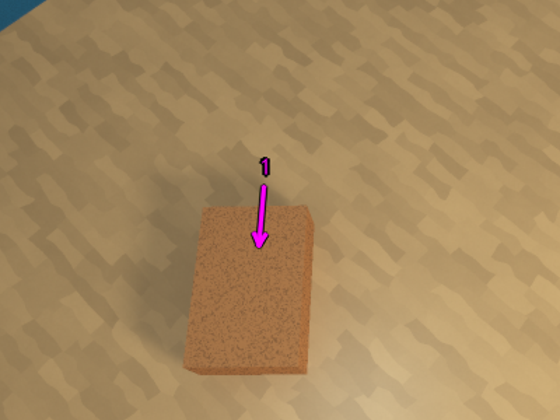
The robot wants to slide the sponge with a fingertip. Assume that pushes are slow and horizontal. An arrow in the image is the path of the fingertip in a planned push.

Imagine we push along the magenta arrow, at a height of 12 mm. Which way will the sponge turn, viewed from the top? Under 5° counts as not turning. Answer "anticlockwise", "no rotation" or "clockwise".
no rotation
